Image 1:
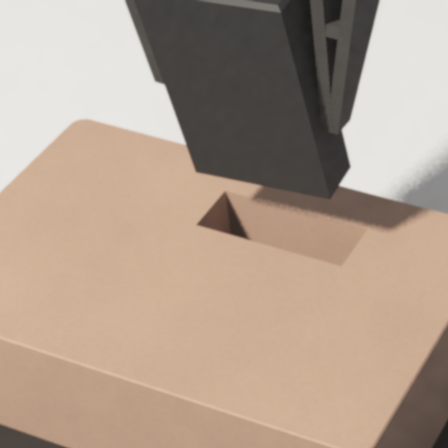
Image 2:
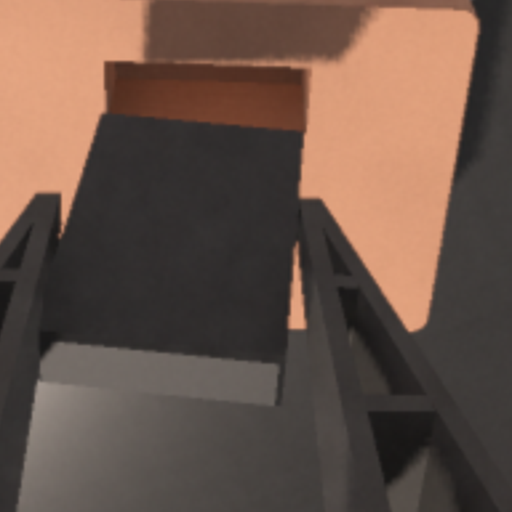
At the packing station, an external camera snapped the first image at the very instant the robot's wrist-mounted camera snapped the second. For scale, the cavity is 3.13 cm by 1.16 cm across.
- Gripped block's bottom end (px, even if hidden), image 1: (273,172)
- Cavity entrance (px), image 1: (281,227)
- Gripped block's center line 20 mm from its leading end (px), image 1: (248,87)
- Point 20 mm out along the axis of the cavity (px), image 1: (272,142)
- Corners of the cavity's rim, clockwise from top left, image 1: (225,190), (367,229), (341,266), (195,225)
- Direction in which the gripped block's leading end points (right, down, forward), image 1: [0.15, 0.64, 0.75]
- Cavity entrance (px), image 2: (207,97)
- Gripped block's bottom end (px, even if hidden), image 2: (202,143)
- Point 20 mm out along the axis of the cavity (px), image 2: (204,168)
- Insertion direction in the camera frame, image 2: [-0.01, -0.54, 0.84]
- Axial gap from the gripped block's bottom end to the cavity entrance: 13.1 mm
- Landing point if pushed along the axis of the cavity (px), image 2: (204,98)
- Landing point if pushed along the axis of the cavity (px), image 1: (279,227)
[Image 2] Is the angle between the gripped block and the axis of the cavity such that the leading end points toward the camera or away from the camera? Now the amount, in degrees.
Toward, 7.3°
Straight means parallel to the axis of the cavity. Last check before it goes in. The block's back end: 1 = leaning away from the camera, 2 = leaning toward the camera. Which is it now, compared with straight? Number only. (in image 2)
1
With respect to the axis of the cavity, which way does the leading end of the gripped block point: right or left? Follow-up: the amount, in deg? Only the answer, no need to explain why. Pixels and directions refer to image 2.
Right, 5.2°
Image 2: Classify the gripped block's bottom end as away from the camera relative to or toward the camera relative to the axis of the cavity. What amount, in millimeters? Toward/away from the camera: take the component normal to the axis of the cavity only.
Away, 0.1 mm
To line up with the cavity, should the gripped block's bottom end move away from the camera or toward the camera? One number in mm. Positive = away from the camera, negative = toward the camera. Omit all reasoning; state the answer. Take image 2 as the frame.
-0.1
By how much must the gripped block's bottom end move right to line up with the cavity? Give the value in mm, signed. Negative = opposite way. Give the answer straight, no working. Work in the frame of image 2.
0.4
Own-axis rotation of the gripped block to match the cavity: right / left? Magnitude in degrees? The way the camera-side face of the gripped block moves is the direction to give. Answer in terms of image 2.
Left, 0.6°
